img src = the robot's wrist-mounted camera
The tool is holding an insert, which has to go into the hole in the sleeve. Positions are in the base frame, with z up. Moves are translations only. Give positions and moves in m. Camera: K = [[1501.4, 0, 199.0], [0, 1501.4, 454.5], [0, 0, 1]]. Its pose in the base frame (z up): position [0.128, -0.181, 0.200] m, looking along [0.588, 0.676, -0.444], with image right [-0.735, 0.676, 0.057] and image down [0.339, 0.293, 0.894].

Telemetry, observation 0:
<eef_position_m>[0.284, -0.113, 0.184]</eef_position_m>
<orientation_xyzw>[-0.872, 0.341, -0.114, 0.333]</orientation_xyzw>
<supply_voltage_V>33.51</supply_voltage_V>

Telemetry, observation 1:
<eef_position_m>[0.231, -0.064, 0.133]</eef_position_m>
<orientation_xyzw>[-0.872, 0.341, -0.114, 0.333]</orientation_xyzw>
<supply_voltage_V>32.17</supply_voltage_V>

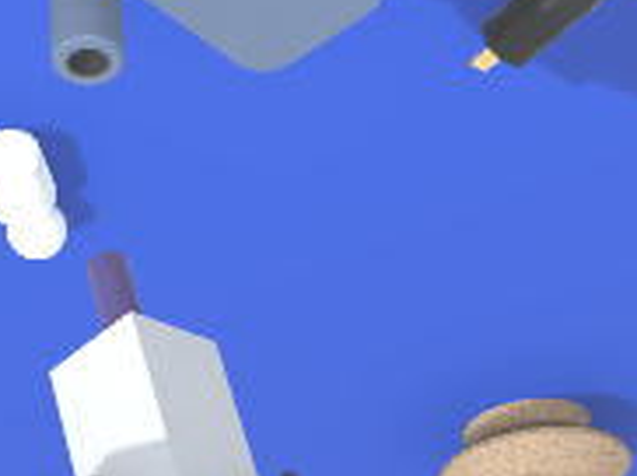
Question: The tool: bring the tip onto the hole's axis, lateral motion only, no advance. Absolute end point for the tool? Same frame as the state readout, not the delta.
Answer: [0.230, -0.067, 0.133]
